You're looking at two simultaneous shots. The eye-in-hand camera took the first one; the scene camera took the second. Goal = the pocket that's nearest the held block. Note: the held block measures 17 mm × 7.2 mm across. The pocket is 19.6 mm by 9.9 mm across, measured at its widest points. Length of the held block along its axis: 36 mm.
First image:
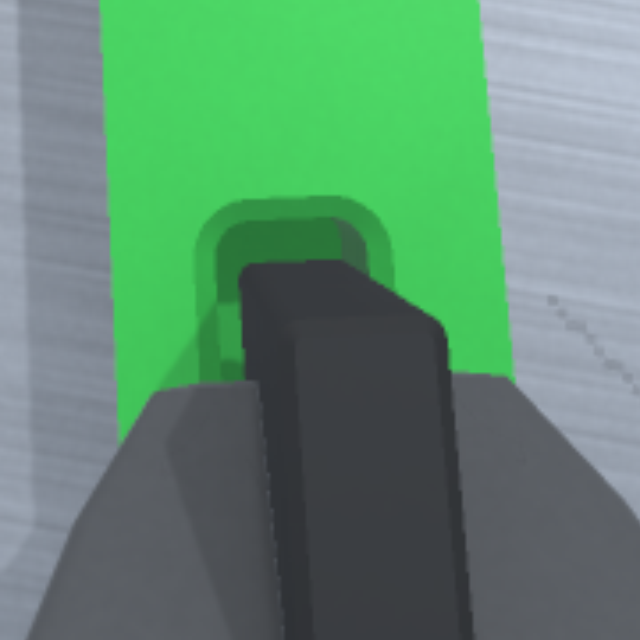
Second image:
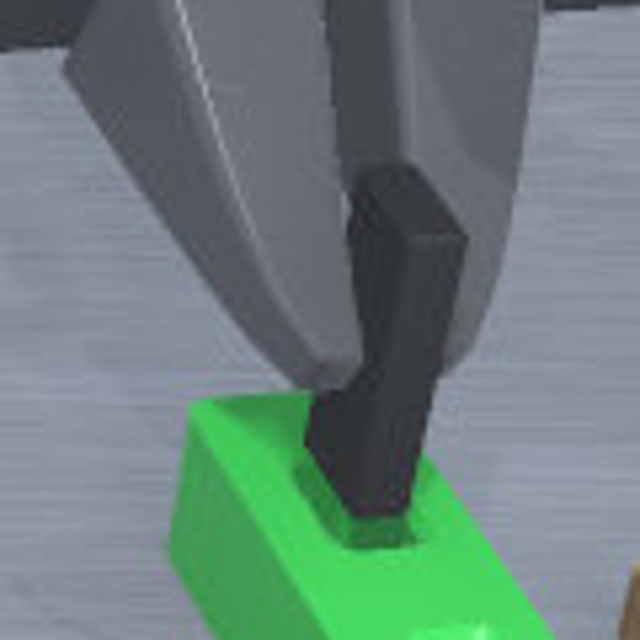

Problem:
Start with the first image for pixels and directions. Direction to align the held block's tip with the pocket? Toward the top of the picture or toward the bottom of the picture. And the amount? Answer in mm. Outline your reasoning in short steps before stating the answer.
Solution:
Tip at (303, 402), pocket at (301, 381)
Gap along the axis ≈ 1.2 mm
Pushed straight in, it lands at (302, 399)
Its miss has a component of 17.8 px toward the bottom of the picture
Scale that way ≈ 16.91 px/mm
Offset = 17.8 / 16.91 = 1.1 mm
=> 1.1 mm up

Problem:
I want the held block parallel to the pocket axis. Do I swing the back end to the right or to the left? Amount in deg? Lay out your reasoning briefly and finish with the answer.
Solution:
Tip at (303, 402)
30 mm back along its center line: (361, 504)
If it were straight, that would be at (367, 509)
The difference has a component of 6.2 px to the left
At about 22.47 px/mm, that's 6.2 / 22.47 = 0.3 mm
Its back end leans asin(0.3 / 30) = 1° that way, so its tip points to the right
=> 1° right

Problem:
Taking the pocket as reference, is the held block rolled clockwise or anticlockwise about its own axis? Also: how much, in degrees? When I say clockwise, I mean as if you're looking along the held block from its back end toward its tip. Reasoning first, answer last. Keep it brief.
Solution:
Across its tip, its midline runs from (256, 404) to (351, 400)
Matched to the pocket, that would run from (256, 404) to (351, 400)
So it's rolled about 0°
=> 0°

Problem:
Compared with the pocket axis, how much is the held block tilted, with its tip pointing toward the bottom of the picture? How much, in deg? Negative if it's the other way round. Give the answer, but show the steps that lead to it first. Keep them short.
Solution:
Tip at (303, 402)
30 mm back along its center line: (361, 504)
If it were straight, that would be at (367, 509)
The difference has a component of 5.2 px toward the top of the picture
At about 24.18 px/mm, that's 5.2 / 24.18 = 0.2 mm
Its back end leans asin(0.2 / 30) = 0° that way
=> 0
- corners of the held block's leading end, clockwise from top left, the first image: (248, 273), (341, 269), (361, 536), (264, 540)
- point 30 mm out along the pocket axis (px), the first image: (362, 478)
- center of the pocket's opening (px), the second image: (355, 495)
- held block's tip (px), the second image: (353, 481)
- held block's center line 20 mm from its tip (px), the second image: (386, 328)
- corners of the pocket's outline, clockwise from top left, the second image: (285, 453), (364, 446), (426, 538), (345, 546)
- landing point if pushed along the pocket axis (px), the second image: (352, 490)
